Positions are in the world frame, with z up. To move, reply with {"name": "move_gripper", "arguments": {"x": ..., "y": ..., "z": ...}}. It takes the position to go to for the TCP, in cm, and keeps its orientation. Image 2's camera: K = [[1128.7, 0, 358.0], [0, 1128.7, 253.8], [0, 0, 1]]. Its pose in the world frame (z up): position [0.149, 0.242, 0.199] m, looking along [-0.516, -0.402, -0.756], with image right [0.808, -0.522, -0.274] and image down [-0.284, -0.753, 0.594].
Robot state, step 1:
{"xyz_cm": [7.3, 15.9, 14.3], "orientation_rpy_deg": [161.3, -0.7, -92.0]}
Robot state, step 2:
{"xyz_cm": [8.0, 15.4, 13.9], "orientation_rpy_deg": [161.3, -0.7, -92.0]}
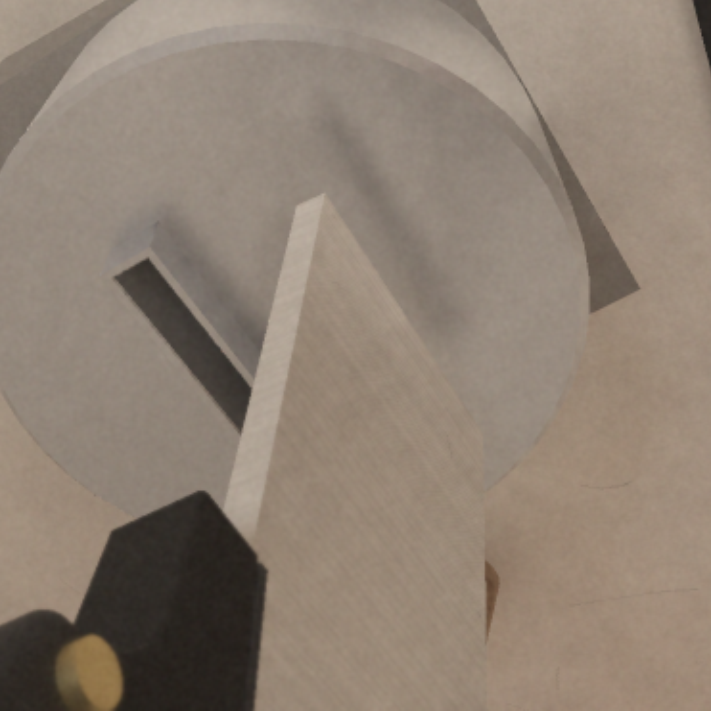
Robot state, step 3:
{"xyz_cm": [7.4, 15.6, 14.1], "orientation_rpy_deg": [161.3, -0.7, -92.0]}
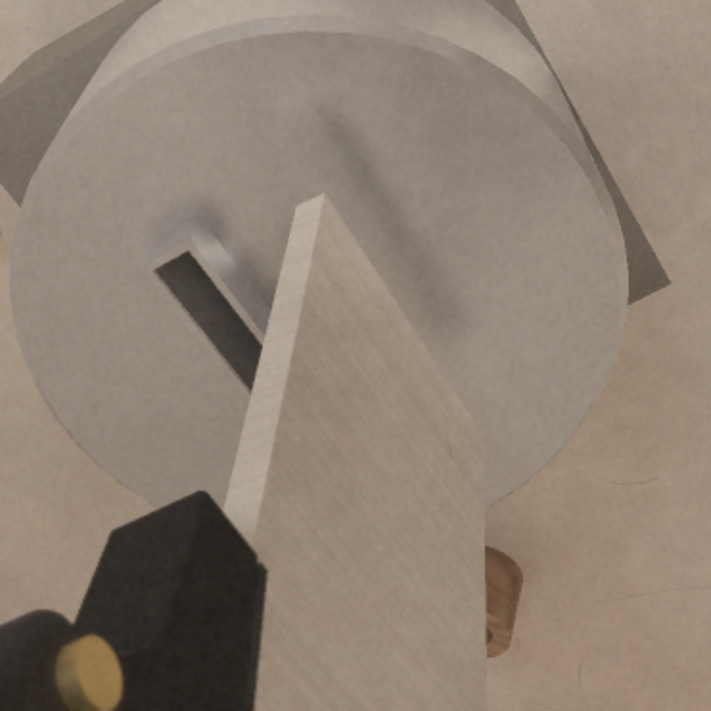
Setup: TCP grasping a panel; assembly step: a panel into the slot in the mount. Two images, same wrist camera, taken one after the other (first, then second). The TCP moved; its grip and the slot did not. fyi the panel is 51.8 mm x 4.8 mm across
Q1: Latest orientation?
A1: [161.3, -0.7, -92.0]
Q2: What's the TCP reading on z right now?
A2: 14.1
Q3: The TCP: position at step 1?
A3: [7.3, 15.9, 14.3]
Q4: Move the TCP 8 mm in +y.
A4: {"name": "move_gripper", "arguments": {"x": 7.4, "y": 16.4, "z": 14.1}}
